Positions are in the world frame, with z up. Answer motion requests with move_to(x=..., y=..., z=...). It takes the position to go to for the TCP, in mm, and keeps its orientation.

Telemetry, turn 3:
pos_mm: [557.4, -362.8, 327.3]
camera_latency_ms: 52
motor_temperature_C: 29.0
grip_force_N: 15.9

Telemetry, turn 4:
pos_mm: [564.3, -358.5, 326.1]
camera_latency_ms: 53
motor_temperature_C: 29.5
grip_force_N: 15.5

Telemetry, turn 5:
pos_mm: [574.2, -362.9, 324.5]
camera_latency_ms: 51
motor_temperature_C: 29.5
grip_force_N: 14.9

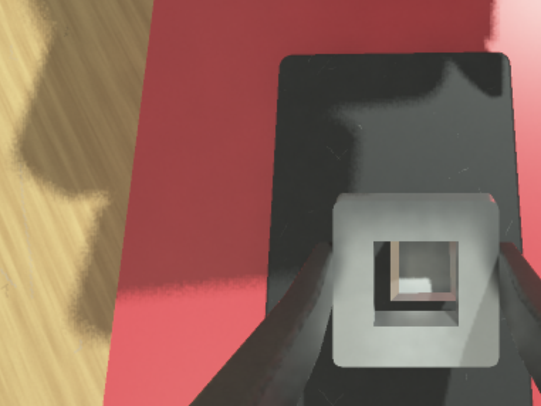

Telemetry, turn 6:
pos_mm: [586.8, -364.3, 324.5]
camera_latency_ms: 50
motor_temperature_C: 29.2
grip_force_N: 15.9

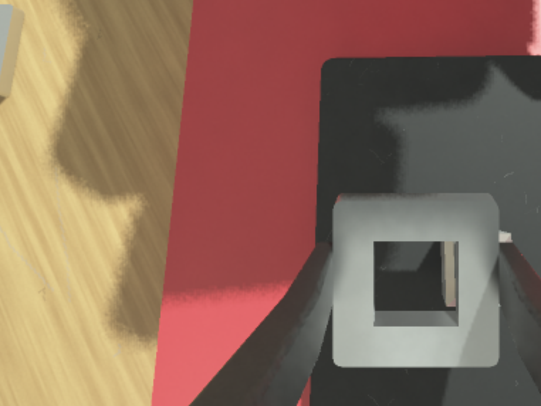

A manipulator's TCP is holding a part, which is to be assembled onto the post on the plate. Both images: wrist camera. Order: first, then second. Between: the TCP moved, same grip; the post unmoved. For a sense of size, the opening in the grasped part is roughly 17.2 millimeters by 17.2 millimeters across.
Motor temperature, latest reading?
29.2 C
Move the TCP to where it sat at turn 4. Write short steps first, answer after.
Now at [586.8, -364.3, 324.5]
Move by [-22.5, 5.8, 1.6]
x: 586.8 - 22.5 = 564.3
y: -364.3 + 5.8 = -358.5
z: 324.5 + 1.6 = 326.1
So: move_to(x=564.3, y=-358.5, z=326.1)
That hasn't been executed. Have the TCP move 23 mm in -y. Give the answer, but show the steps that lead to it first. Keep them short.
Now at [586.8, -364.3, 324.5]
Move by [0.0, -23.0, 0.0]
x: 586.8 + 0.0 = 586.8
y: -364.3 - 23.0 = -387.3
z: 324.5 + 0.0 = 324.5
So: move_to(x=586.8, y=-387.3, z=324.5)
